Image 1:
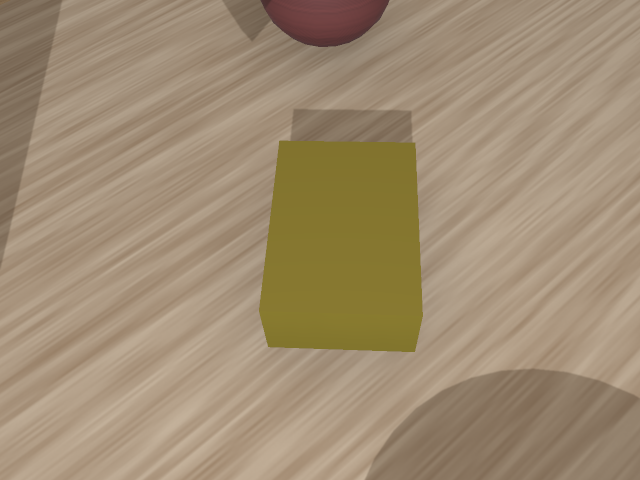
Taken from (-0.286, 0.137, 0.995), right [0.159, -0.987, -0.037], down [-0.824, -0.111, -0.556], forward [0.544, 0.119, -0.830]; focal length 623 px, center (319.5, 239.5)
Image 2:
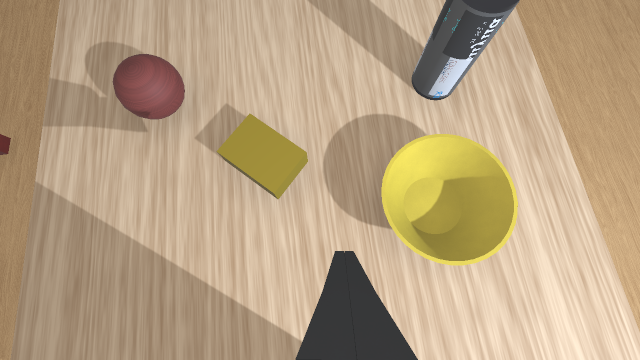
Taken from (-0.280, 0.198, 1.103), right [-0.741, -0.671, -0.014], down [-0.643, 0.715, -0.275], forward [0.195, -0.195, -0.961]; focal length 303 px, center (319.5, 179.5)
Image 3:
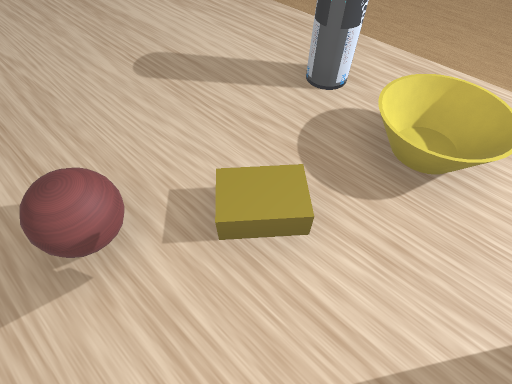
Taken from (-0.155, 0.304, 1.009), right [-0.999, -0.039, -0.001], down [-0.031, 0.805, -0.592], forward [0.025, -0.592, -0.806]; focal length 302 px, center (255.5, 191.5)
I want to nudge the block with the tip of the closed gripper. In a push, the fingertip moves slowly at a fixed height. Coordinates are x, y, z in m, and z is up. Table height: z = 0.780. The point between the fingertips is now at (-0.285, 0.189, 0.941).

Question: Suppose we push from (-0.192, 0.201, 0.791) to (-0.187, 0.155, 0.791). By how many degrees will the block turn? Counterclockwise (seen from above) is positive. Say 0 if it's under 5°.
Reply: 29
